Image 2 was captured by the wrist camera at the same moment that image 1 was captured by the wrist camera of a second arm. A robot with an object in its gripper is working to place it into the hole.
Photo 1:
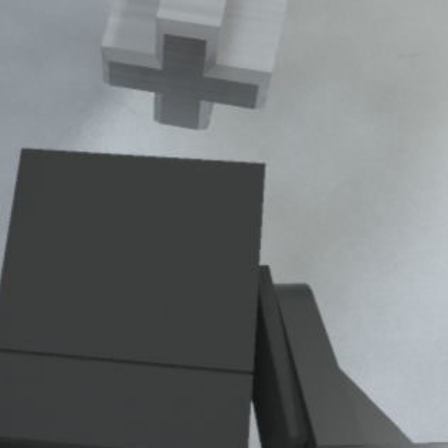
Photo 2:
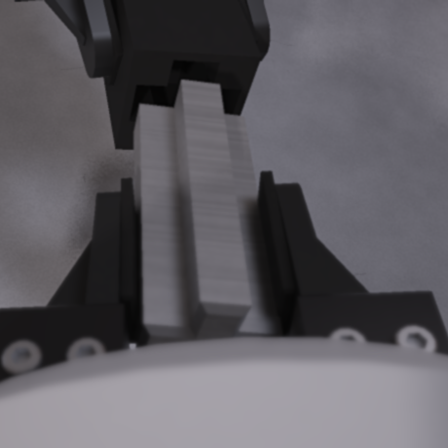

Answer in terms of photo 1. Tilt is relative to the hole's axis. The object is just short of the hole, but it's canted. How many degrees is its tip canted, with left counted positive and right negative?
+7°

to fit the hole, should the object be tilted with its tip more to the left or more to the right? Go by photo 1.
right

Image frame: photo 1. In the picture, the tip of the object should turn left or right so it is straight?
right

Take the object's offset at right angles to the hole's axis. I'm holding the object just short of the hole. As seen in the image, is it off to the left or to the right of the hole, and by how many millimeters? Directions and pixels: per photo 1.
To the right, 3.2 mm

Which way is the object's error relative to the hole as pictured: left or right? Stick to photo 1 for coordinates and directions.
Right

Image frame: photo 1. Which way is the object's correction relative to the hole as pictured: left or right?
Left

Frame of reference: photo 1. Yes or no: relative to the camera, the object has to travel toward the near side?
No
